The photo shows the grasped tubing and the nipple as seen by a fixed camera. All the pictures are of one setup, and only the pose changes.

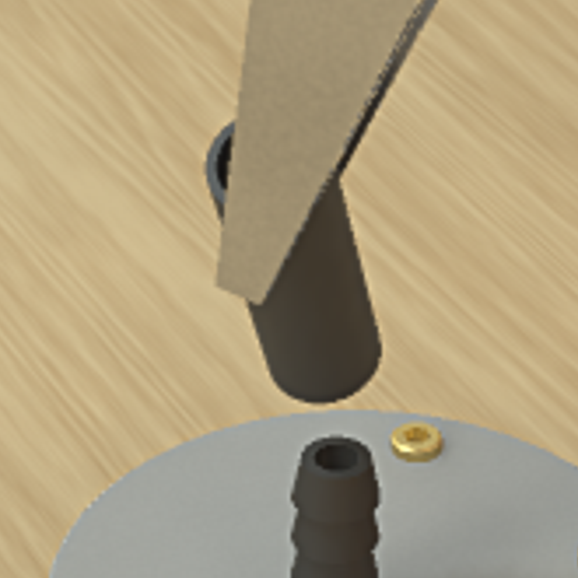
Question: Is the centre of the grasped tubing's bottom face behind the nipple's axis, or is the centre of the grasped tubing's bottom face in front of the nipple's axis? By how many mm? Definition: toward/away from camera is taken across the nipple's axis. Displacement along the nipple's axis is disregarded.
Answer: 0.4 mm behind

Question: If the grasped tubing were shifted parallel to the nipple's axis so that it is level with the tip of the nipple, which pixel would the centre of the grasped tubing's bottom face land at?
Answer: [323, 455]

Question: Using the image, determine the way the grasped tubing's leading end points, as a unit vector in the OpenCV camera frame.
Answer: [0.27, 0.43, 0.86]

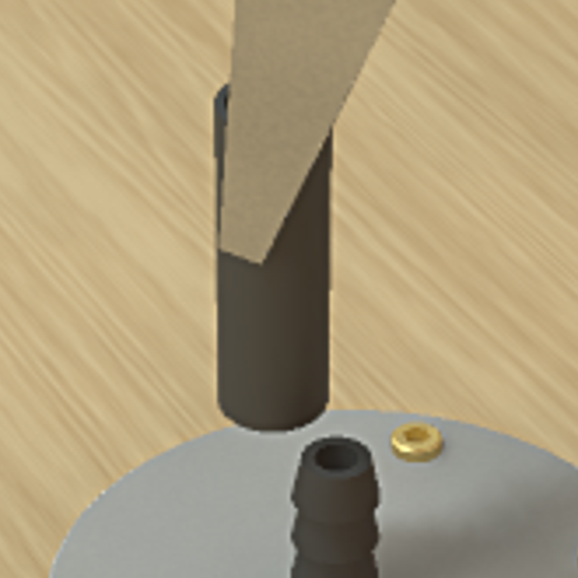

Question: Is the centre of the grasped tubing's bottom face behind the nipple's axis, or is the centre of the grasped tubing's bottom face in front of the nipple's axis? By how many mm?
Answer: 9.7 mm behind

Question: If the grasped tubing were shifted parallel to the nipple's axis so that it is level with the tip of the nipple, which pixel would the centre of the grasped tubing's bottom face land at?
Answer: [272, 407]

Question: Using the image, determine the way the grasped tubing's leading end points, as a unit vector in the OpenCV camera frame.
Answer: [0.08, 0.78, 0.62]

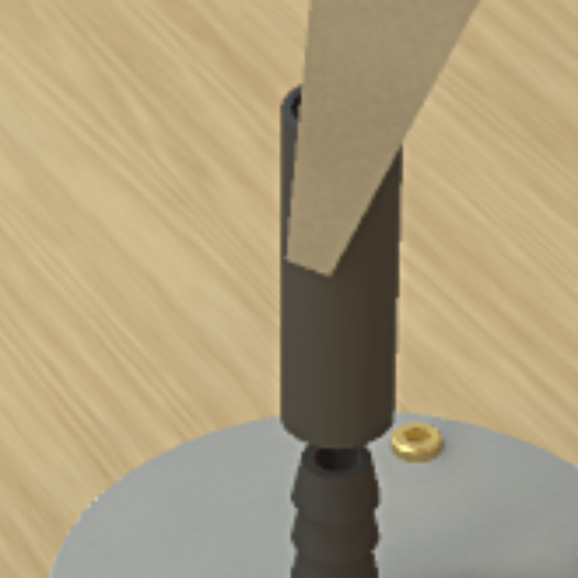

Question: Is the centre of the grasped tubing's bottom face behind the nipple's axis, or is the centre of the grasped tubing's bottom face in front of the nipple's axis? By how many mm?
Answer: 0.0 mm

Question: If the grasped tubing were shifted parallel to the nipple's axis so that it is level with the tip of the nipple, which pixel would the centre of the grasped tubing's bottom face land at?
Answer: [336, 457]

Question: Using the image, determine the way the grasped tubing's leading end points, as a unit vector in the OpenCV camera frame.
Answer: [0.08, 0.78, 0.62]

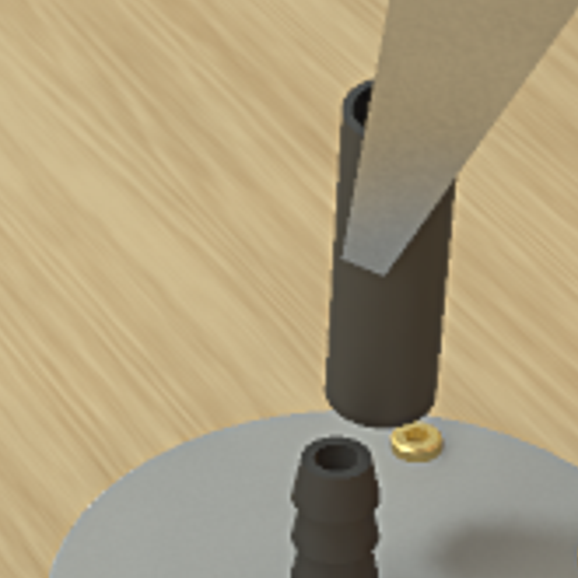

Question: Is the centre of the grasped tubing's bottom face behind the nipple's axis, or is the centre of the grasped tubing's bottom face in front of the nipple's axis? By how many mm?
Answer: 10.4 mm behind

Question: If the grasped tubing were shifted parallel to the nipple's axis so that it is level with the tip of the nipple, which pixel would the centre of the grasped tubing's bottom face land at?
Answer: [380, 404]

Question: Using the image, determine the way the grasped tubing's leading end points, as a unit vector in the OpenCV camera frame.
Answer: [0.06, 0.72, 0.69]

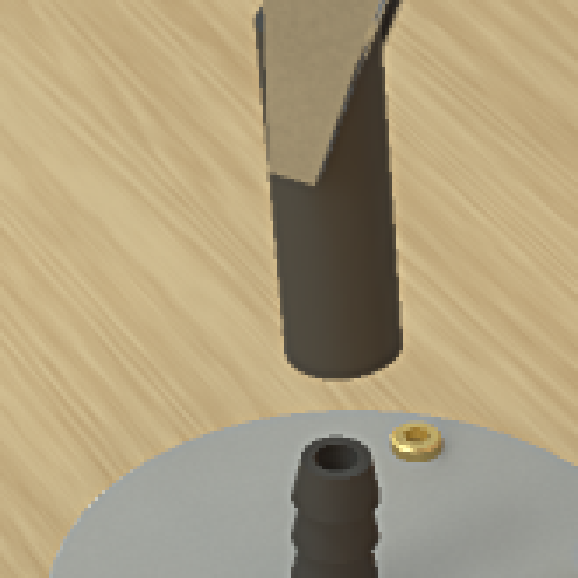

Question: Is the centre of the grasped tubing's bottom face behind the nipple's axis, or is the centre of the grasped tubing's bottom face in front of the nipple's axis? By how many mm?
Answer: 4.6 mm in front

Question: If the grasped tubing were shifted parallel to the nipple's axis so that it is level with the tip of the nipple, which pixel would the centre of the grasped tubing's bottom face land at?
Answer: [341, 482]

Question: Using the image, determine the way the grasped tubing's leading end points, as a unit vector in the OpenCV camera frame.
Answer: [0.15, 0.82, 0.55]

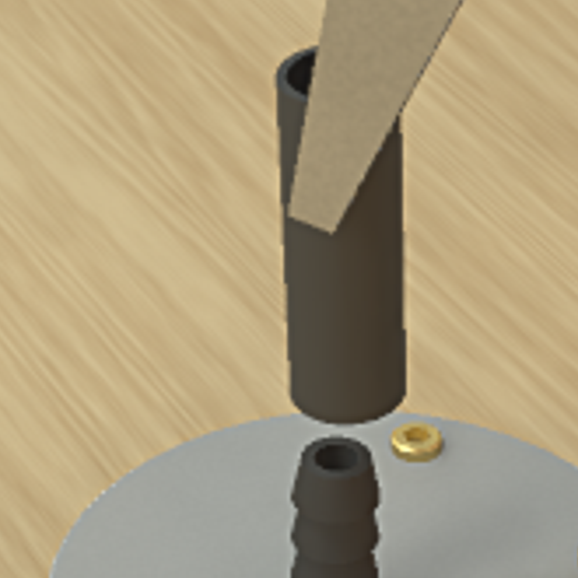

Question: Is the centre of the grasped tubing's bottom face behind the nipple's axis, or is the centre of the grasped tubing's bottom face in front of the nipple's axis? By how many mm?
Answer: 3.3 mm in front

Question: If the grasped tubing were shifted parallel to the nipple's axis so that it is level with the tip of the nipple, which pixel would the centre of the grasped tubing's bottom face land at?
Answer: [346, 475]

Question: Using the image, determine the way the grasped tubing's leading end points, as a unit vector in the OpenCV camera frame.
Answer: [0.12, 0.79, 0.60]

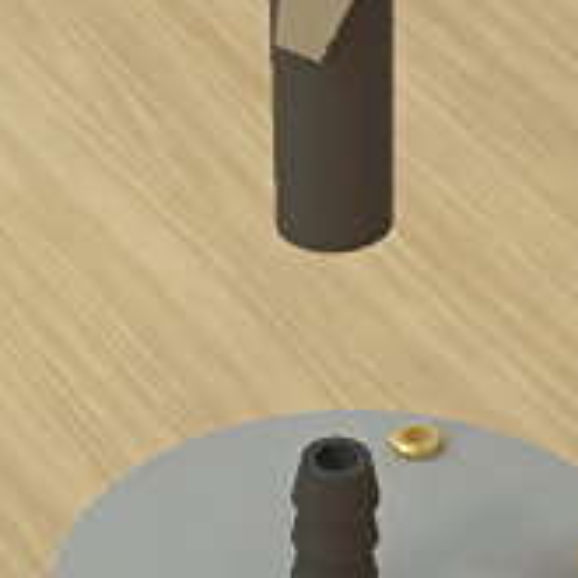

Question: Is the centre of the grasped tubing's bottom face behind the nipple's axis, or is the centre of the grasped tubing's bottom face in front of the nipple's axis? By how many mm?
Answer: 4.0 mm behind

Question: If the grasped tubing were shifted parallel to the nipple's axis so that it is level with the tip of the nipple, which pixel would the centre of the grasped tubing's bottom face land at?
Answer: [331, 436]

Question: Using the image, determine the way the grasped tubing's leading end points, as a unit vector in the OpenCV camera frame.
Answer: [0.11, 0.79, 0.61]

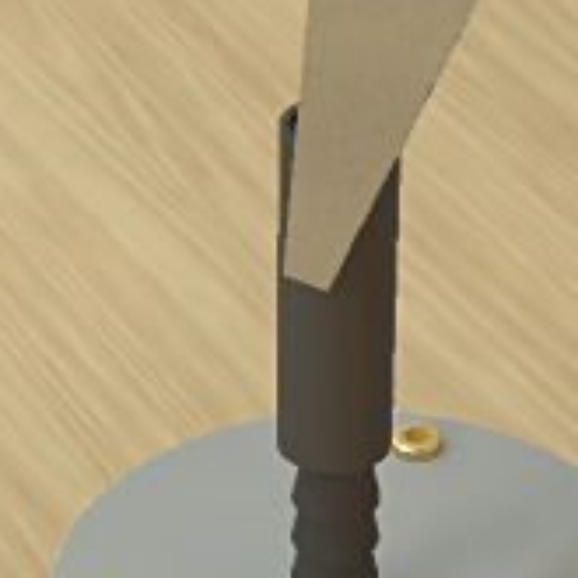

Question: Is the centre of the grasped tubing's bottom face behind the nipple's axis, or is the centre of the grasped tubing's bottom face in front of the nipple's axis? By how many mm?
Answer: 4.1 mm in front

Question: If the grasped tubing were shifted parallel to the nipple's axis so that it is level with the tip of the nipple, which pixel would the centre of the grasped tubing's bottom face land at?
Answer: [333, 479]

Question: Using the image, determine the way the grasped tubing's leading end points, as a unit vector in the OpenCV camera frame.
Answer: [0.07, 0.82, 0.57]
